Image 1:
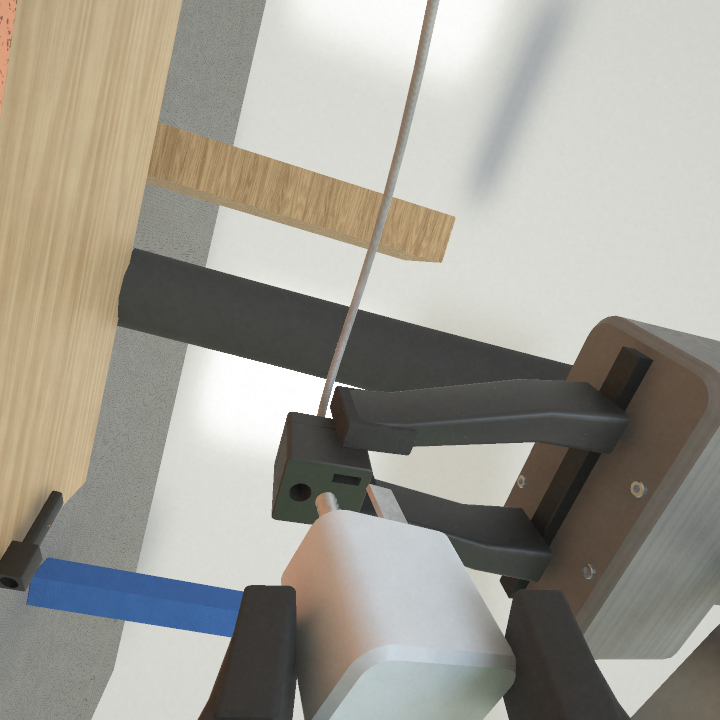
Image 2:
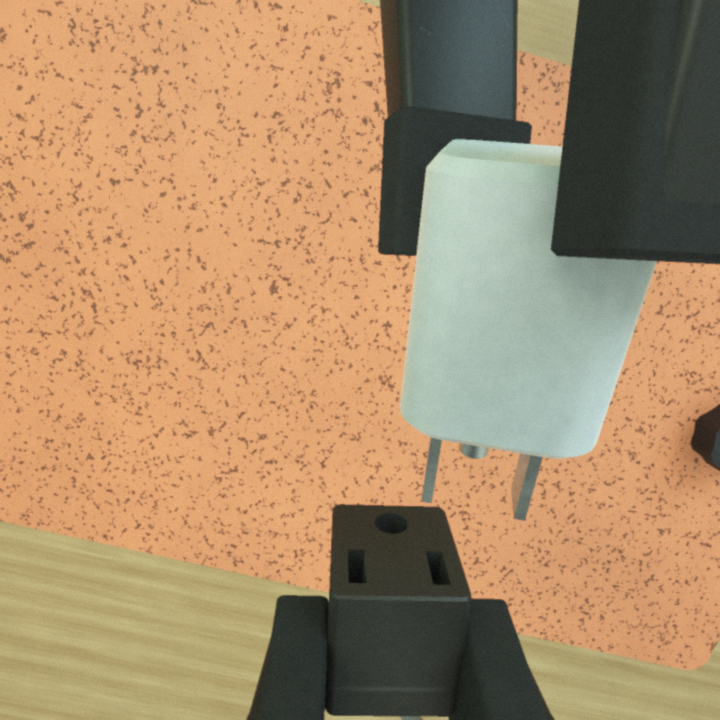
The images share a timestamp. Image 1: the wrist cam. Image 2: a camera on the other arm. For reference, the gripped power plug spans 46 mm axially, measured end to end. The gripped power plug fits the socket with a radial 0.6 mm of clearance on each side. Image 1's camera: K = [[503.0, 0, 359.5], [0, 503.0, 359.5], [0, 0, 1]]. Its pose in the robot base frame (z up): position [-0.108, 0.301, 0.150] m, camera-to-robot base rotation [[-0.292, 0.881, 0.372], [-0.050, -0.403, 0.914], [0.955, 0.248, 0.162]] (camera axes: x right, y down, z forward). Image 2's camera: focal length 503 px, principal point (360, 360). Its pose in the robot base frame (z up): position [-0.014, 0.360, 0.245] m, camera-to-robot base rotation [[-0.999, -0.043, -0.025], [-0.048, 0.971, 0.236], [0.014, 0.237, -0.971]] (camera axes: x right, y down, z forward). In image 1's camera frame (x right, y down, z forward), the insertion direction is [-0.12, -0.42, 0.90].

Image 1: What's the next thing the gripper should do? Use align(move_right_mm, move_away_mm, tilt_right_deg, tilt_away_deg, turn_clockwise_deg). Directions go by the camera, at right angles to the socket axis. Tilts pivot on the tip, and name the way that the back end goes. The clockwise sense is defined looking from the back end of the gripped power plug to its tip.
align(-5.9, 9.3, -9, -3, -13)
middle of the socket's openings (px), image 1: (321, 495)
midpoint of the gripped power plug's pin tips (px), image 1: (346, 504)
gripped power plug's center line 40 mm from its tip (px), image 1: (408, 670)
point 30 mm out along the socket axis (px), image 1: (329, 589)
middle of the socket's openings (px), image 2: (394, 544)
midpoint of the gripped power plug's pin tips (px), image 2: (472, 474)
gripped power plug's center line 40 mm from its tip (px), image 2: (527, 206)
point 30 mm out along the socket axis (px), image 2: (408, 374)
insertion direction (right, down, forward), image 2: [-0.05, 0.95, 0.31]
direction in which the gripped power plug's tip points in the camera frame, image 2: [-0.06, 0.89, 0.46]
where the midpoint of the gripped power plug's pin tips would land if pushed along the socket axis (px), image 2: (461, 556)
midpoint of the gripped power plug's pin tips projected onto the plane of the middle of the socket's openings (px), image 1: (341, 465)
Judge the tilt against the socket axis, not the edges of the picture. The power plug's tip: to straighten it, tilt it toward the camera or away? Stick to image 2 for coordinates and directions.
Toward, by 9°.
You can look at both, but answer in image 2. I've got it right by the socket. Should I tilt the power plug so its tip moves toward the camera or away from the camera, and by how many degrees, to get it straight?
Tip toward the camera, 9°
